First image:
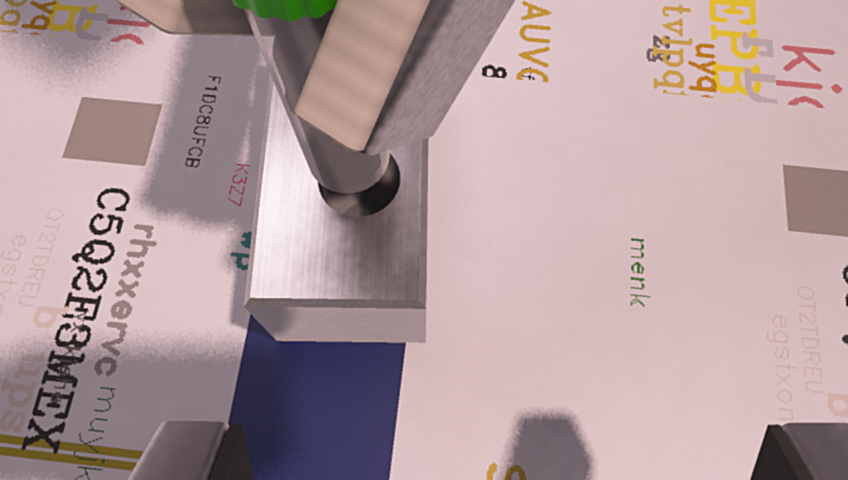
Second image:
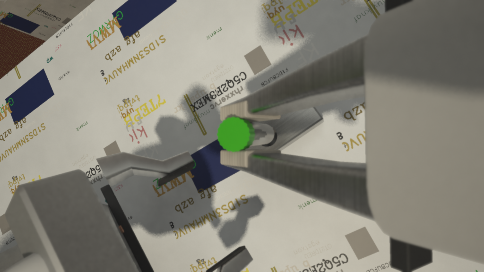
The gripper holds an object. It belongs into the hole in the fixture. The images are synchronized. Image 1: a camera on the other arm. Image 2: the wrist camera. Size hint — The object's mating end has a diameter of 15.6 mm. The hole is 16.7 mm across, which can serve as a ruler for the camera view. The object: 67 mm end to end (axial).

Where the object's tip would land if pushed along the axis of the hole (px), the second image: (266, 134)
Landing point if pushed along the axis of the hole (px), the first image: (352, 174)
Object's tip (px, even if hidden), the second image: (264, 134)
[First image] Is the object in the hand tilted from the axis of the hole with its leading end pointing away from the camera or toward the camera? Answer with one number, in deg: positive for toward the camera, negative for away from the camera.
-4
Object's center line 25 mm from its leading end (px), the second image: (255, 134)
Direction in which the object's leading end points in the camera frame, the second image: [0.33, -0.01, 0.94]
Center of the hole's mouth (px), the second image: (266, 136)
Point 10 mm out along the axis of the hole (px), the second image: (264, 135)
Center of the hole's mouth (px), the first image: (359, 178)
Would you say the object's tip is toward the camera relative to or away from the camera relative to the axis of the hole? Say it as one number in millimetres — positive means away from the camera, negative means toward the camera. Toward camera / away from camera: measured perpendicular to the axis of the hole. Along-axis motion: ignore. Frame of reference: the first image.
+1.1
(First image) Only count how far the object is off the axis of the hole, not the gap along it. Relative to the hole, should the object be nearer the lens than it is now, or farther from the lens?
Nearer
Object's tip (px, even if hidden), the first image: (348, 156)
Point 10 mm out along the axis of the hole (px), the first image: (354, 155)
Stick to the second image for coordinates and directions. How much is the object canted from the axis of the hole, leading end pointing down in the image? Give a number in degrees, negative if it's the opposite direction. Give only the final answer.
-2
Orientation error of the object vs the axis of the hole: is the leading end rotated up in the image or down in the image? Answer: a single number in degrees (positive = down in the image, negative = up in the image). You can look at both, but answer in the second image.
-2
